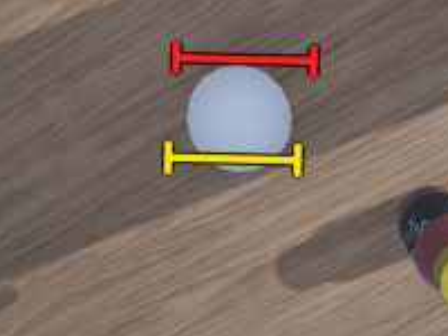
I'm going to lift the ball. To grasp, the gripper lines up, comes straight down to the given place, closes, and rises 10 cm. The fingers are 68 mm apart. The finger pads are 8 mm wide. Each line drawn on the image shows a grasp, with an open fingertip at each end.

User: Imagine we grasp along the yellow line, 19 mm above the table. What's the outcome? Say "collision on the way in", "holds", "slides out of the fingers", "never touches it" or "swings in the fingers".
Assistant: slides out of the fingers
